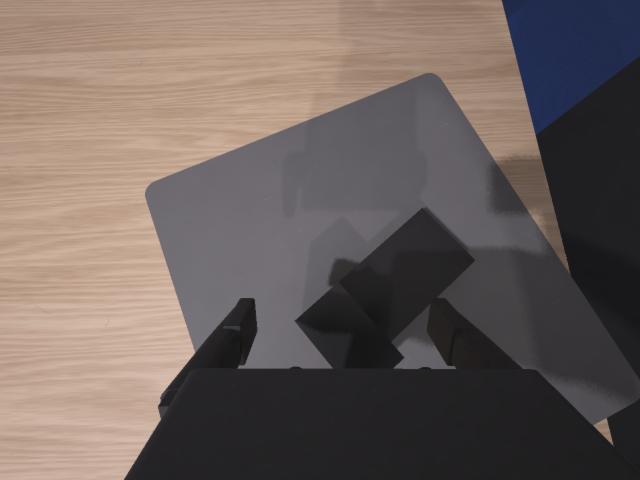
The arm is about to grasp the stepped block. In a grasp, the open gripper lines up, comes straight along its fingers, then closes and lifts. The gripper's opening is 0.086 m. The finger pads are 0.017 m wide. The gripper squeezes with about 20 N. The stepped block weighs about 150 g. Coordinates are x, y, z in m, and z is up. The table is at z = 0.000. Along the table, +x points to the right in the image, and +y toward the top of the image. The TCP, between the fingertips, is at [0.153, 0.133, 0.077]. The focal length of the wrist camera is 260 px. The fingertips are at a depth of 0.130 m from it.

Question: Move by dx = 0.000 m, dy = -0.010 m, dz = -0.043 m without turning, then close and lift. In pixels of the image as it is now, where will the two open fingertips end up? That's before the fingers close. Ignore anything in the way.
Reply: [272, 327] and [403, 327]

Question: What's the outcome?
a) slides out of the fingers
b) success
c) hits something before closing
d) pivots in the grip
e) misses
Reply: b
